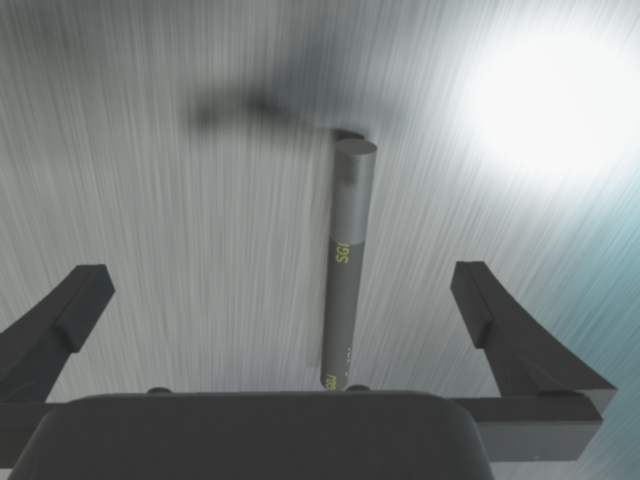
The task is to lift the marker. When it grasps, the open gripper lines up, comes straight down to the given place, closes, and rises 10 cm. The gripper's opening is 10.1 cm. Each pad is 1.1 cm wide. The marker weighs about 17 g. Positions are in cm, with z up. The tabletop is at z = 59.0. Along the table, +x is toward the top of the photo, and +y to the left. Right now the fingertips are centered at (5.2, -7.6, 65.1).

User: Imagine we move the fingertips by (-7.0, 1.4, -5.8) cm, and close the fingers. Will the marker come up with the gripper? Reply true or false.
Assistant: true
